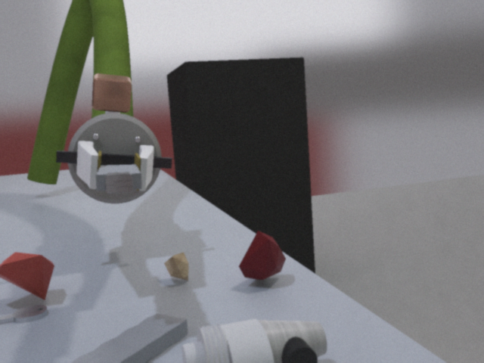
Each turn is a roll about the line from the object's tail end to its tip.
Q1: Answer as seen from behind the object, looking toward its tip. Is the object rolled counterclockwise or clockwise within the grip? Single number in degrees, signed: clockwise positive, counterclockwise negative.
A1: +5
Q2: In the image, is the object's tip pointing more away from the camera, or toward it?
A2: Toward
